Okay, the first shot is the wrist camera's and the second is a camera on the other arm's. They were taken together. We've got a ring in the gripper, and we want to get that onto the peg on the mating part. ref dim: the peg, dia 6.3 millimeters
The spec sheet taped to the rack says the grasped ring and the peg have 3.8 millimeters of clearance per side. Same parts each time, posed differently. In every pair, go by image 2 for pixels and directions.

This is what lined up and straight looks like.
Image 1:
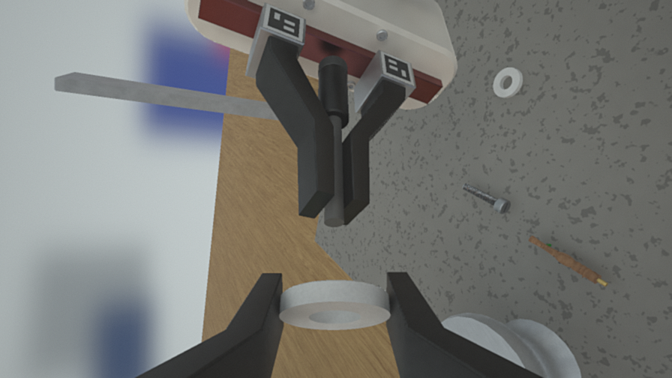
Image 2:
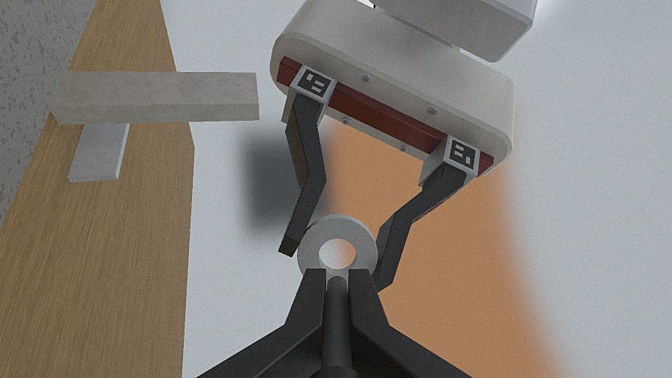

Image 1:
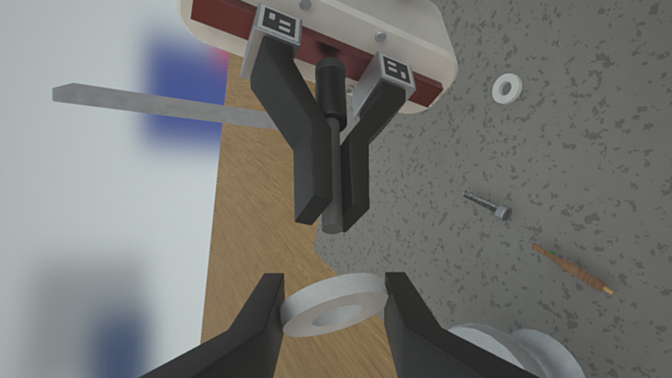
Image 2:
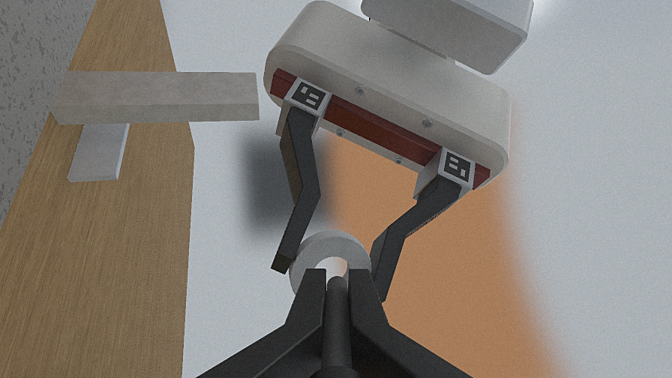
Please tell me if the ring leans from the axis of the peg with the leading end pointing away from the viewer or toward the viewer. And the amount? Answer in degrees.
Away, 7 deg
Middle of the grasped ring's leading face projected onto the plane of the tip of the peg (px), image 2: (330, 300)
